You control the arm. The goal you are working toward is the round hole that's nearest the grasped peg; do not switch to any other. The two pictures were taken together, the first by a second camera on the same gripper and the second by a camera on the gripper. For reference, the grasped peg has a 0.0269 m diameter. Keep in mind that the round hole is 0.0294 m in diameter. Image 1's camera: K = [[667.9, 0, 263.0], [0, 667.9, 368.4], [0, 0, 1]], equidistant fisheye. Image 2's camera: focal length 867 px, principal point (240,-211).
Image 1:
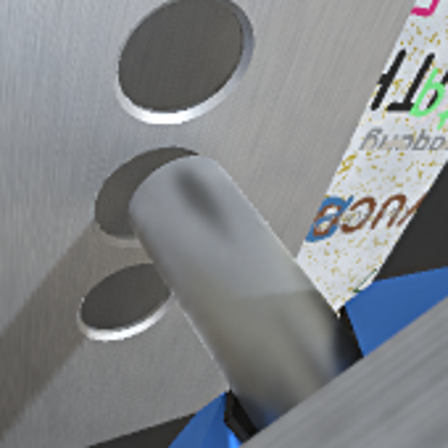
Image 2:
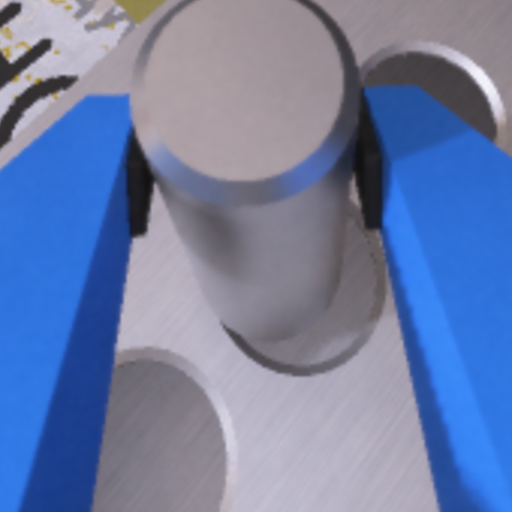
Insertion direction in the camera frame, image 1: [-0.48, -0.78, 0.41]
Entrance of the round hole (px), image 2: (297,270)
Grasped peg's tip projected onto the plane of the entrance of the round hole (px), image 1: (170,189)
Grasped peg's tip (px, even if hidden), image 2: (269,258)
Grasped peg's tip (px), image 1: (174,195)
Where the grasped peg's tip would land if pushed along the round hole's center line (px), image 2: (269,261)
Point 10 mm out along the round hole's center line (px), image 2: (298,256)
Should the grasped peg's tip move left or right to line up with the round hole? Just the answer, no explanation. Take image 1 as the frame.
Left
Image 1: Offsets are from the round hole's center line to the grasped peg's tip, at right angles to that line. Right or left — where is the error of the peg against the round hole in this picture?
Right
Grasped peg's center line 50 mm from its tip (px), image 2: (256,167)
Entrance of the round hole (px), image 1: (151,199)
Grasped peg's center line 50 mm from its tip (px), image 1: (279,344)
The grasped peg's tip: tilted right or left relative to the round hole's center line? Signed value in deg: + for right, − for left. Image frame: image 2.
1.8
